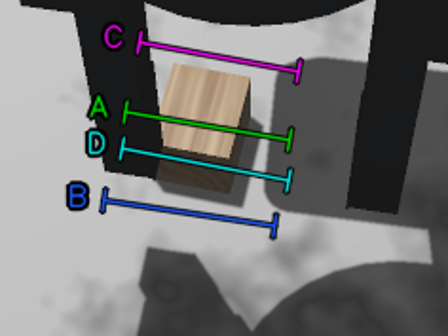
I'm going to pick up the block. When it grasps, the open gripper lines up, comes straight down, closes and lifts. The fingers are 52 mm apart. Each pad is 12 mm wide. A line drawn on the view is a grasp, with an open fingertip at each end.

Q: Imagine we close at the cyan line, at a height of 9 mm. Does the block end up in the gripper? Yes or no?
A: Yes
